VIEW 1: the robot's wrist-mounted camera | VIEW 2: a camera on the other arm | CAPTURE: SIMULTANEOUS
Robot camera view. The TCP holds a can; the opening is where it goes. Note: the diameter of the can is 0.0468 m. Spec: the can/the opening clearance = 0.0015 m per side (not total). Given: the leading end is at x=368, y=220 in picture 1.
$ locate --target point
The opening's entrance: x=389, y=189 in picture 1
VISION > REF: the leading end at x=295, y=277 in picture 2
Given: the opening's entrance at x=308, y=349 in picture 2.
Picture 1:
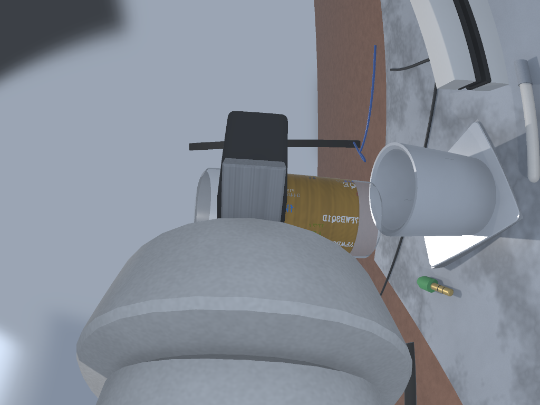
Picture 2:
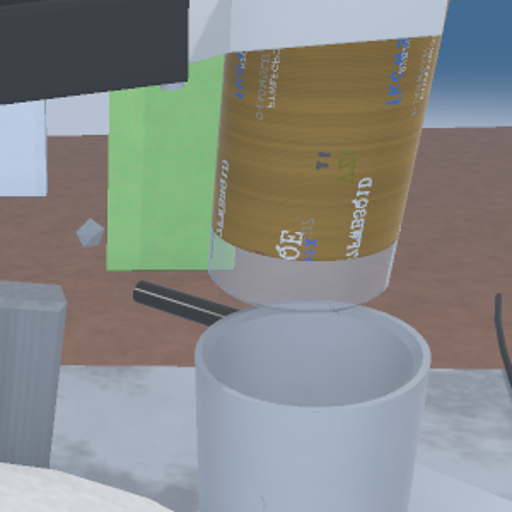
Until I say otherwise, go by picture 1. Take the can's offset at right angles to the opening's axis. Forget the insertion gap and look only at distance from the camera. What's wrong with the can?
Too far from the camera.

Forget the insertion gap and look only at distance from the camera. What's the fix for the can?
Move it toward the camera.

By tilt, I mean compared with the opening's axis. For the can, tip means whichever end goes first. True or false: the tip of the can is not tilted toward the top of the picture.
True

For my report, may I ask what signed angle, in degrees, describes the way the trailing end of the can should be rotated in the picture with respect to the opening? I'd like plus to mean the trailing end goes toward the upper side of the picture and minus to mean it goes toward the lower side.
-2°

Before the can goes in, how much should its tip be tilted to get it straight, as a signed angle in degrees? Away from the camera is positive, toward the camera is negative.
+5°

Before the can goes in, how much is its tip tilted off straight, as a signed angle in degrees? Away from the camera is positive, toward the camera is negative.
-5°
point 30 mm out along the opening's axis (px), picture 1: x=345, y=185
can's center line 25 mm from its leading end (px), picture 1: x=329, y=217
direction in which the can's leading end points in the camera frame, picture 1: [1.00, 0.08, 0.02]
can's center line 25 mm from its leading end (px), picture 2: x=308, y=187
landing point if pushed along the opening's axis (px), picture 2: x=293, y=313
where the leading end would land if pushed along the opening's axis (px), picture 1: x=383, y=220
